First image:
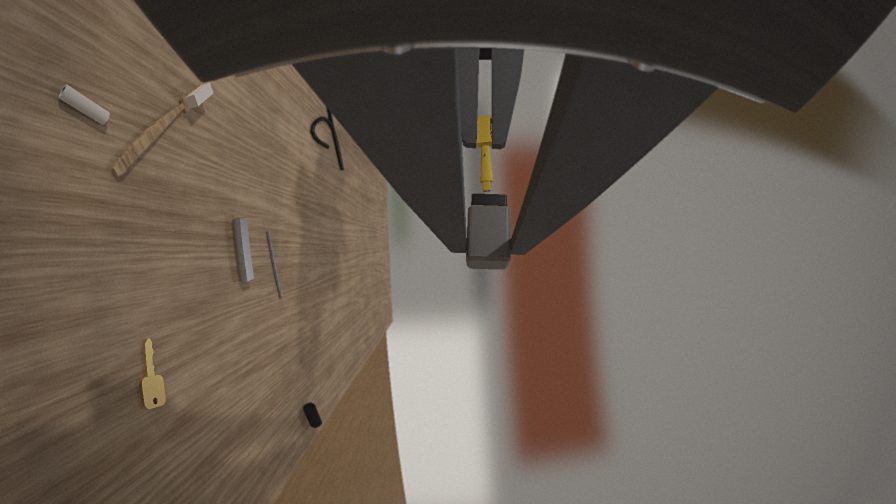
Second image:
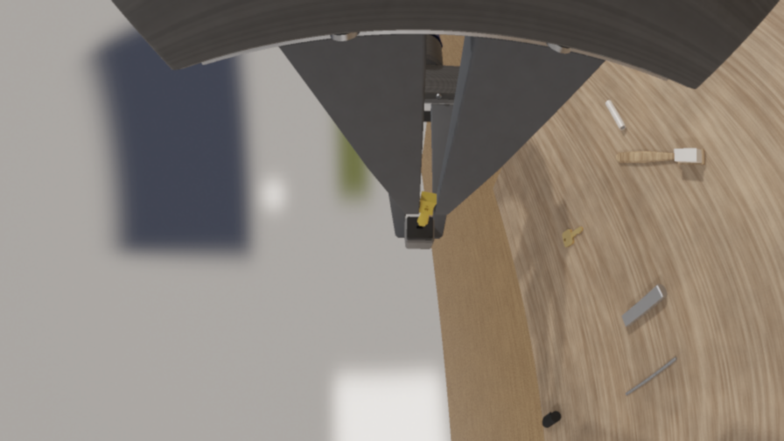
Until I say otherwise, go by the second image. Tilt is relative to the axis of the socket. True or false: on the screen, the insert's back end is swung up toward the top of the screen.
True
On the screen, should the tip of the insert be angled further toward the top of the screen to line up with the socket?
Yes
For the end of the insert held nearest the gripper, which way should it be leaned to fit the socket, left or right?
left
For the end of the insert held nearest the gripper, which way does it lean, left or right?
right
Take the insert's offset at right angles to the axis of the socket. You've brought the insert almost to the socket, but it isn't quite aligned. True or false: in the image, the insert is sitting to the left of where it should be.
False
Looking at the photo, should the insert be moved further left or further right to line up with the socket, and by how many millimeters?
Further left, 1.1 mm
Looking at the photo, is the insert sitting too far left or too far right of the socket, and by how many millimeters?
Too far right, 1.1 mm
